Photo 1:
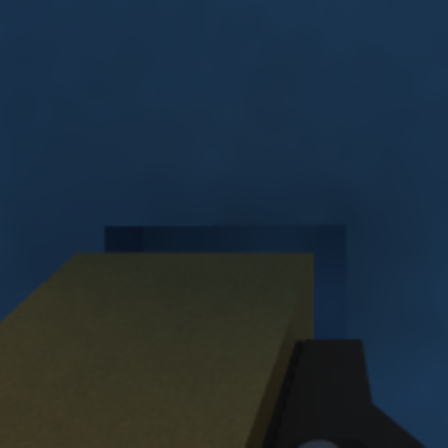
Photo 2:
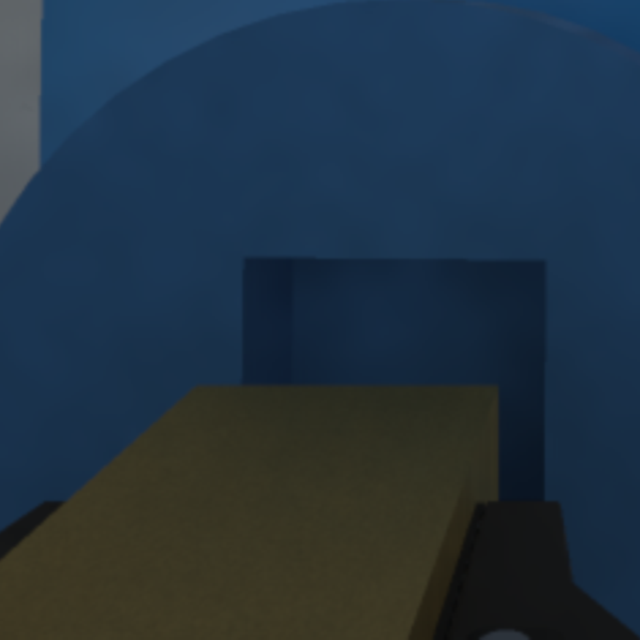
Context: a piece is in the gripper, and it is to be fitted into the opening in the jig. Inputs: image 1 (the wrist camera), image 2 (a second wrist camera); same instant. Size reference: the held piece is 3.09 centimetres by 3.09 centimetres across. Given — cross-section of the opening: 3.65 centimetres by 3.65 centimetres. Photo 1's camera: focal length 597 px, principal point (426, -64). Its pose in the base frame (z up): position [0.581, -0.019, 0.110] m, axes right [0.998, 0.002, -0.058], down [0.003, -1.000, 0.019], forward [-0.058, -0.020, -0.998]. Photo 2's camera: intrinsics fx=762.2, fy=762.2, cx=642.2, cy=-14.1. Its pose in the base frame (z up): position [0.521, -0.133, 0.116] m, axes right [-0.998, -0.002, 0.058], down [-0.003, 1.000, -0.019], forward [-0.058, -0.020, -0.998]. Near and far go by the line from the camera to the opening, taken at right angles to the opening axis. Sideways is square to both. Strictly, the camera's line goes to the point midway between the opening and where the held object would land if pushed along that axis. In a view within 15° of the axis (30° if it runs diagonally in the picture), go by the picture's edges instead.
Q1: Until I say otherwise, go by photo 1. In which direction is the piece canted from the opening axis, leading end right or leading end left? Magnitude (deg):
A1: 1° right
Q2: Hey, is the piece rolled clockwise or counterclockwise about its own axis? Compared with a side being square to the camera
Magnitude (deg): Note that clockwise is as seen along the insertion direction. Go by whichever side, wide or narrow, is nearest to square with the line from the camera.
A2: 28° counterclockwise
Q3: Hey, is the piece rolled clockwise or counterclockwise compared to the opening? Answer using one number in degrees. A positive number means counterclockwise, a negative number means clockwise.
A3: 0
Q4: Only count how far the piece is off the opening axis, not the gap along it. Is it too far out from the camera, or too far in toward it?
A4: Too far in toward the camera, 5 mm.
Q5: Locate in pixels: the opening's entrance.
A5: (226, 344)
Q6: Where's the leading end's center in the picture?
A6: (198, 366)
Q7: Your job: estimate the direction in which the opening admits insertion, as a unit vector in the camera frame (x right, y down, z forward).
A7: [-0.02, -0.02, 1.00]
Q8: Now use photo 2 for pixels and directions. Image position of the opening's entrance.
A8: (392, 412)
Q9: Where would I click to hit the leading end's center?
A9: (350, 530)
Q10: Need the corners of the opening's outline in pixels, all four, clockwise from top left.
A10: (243, 257), (545, 260), (544, 570), (239, 565)
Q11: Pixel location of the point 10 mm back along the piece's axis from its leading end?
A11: (308, 609)
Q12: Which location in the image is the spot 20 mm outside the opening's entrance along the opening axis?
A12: (317, 528)
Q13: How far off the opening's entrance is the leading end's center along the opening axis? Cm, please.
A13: 1.2 cm
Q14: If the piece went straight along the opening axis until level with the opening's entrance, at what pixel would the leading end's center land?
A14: (391, 460)
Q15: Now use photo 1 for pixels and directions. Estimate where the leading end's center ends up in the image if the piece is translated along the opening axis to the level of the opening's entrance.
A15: (226, 307)
